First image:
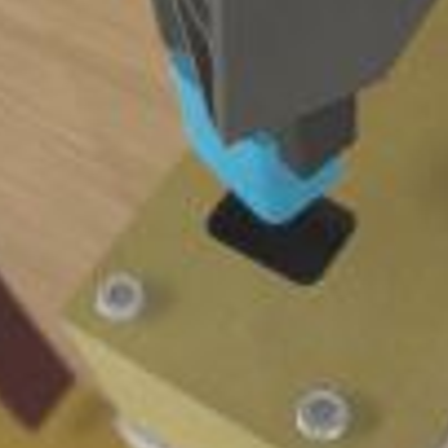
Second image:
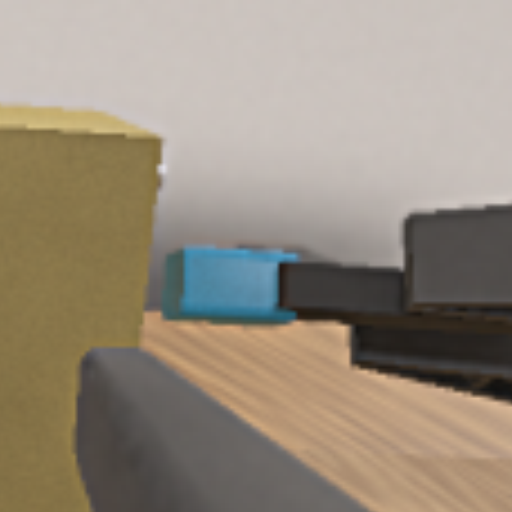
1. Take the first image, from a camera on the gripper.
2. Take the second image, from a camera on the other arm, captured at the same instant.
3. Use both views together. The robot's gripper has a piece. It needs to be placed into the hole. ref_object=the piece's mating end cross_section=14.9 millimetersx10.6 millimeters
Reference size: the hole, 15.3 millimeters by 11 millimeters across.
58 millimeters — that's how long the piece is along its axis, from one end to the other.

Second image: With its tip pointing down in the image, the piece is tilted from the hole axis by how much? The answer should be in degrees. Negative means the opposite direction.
-1
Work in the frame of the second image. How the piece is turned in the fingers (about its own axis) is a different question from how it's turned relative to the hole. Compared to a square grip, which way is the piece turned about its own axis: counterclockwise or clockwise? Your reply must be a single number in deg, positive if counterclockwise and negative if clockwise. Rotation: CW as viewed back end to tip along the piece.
16
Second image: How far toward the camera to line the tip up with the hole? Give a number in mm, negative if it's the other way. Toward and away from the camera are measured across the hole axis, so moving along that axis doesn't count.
2
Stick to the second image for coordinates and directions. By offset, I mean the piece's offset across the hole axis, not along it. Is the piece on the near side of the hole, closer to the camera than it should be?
No
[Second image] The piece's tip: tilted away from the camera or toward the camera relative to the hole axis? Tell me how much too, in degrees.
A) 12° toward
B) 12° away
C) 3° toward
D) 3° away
D
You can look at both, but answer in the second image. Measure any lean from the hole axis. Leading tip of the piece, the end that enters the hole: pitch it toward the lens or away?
Toward the lens
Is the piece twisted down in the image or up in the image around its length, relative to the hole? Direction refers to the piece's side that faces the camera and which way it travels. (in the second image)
Up
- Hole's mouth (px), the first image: (280, 223)
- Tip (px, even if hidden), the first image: (266, 157)
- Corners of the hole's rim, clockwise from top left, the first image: (252, 158), (364, 216), (311, 292), (197, 229)
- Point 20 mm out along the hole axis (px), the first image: (259, 131)
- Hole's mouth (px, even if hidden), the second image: (109, 270)
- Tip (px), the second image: (173, 284)
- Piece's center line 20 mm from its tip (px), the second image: (301, 292)
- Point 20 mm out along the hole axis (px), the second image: (237, 277)
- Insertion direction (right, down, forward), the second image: [-0.99, -0.05, -0.15]
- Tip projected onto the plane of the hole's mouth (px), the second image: (105, 280)
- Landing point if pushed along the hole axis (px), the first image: (277, 204)
